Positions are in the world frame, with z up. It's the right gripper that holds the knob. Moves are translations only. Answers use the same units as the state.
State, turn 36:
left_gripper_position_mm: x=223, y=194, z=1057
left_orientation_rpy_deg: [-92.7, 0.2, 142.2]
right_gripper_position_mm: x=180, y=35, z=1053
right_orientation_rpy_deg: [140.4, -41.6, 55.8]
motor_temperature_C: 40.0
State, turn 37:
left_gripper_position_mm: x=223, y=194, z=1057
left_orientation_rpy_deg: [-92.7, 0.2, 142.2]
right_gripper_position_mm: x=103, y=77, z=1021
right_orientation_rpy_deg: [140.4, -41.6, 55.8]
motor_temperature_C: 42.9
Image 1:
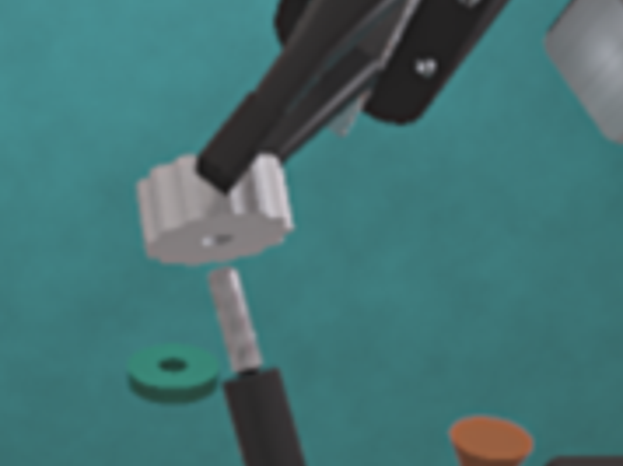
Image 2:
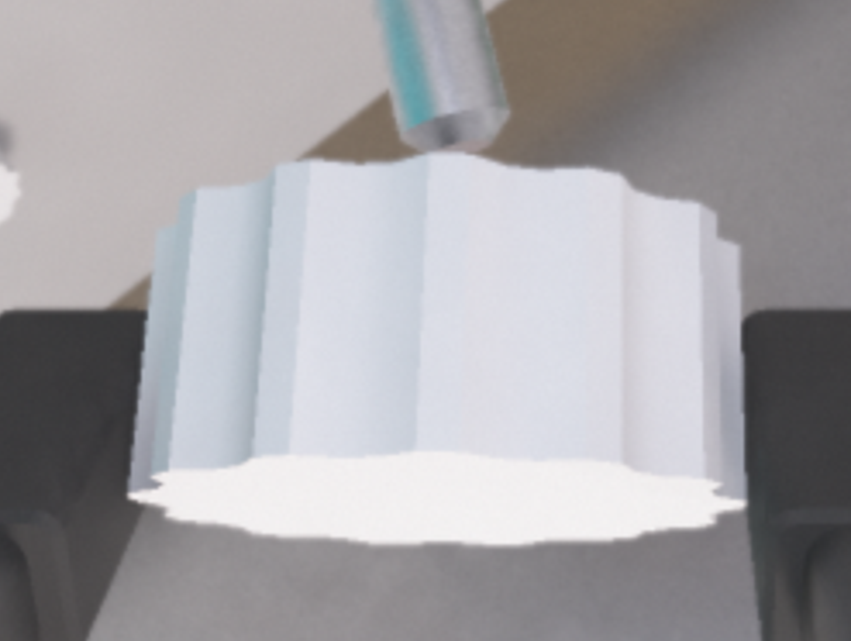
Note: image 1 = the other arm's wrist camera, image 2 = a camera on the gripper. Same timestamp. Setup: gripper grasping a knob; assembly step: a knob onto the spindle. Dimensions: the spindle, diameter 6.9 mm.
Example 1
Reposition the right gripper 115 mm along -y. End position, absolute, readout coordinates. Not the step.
x=103, y=-38, z=1021
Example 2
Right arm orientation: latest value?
[140.4, -41.6, 55.8]
